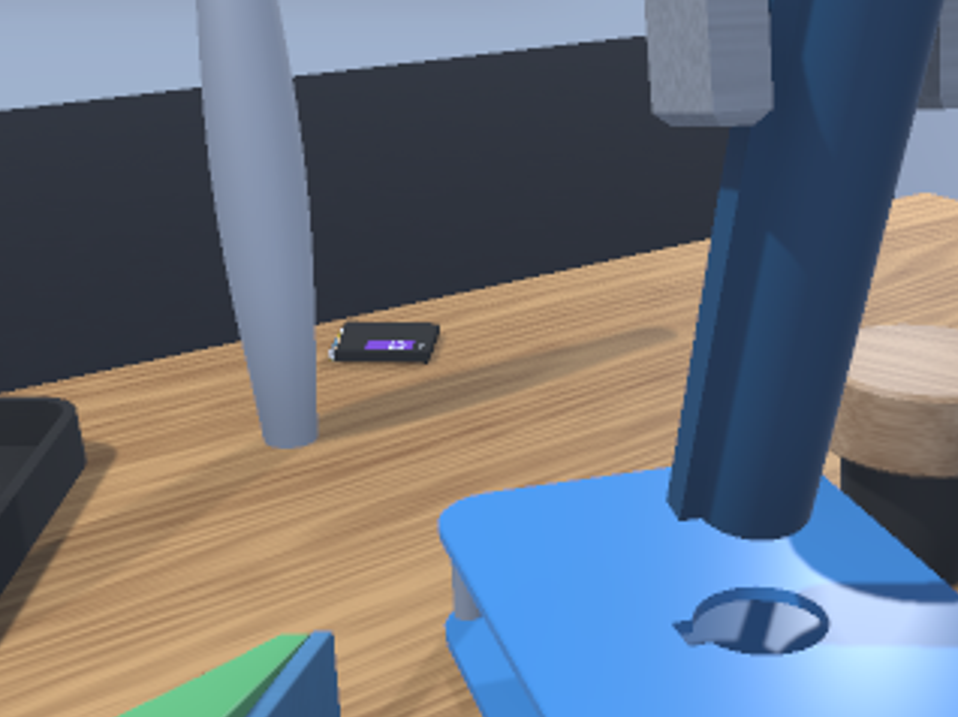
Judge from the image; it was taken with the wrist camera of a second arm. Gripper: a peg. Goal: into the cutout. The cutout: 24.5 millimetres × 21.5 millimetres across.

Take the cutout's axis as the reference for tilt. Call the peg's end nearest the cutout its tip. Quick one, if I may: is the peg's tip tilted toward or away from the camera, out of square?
Away

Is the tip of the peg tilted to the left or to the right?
The tip is tilted to the left.

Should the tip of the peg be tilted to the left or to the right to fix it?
The tip should be tilted to the right.

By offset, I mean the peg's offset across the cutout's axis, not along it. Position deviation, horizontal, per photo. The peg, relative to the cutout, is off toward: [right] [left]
Left

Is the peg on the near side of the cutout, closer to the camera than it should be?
Yes

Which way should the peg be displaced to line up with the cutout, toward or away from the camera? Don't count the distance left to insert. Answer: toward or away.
away
